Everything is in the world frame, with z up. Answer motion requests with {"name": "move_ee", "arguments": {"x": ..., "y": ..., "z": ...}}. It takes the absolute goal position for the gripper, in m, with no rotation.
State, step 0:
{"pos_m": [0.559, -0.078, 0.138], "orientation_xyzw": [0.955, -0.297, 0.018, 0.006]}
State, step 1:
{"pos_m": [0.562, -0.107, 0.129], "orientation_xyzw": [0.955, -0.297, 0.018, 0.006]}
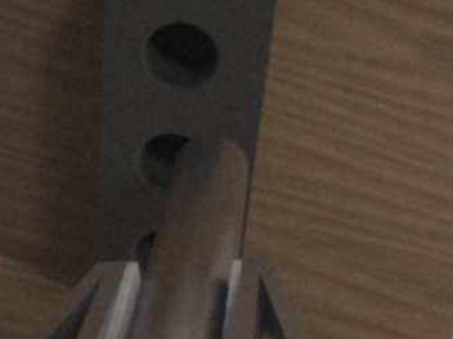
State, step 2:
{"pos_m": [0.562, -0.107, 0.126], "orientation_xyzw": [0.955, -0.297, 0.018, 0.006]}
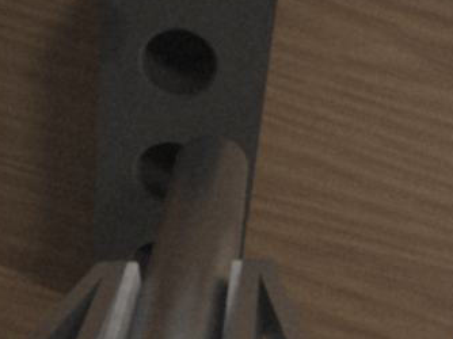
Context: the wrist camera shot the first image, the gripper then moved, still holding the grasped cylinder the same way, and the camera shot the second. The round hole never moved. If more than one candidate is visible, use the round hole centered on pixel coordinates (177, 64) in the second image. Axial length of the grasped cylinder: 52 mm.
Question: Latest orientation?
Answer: [0.955, -0.297, 0.018, 0.006]
